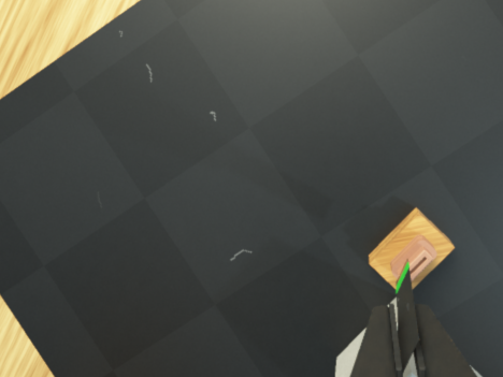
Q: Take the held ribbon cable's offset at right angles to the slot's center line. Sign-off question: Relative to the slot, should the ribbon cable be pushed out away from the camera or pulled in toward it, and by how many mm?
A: Out away from the camera, 2.7 mm
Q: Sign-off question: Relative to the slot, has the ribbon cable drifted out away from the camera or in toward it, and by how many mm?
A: In toward the camera, 2.7 mm
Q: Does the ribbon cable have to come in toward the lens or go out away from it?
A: out
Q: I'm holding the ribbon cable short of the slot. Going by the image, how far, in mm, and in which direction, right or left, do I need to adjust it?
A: 5.0 mm, right
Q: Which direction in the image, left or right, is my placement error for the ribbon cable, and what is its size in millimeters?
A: Left, 5.0 mm
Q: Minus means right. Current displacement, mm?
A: 5.0 mm
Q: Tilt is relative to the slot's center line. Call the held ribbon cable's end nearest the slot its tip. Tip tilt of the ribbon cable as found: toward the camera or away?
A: As found, the tip is tilted 5° away from the camera.
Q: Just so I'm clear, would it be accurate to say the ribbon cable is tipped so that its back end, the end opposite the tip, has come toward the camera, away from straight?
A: Yes
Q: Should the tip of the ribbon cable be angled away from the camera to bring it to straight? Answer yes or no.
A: no
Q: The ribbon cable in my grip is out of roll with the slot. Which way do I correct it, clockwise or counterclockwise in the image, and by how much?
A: Clockwise, by 19°.
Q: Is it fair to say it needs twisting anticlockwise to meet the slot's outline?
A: No
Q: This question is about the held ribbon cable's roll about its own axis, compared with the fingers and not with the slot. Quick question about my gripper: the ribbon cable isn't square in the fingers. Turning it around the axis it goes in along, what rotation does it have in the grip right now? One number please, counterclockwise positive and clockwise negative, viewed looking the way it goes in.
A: -29°
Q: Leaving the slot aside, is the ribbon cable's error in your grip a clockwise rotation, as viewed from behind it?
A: Yes
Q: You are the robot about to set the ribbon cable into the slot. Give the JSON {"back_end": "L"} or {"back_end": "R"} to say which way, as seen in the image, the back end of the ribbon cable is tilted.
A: {"back_end": "L"}
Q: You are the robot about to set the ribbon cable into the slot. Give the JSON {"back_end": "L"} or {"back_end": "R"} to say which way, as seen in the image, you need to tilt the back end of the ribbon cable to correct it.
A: {"back_end": "R"}
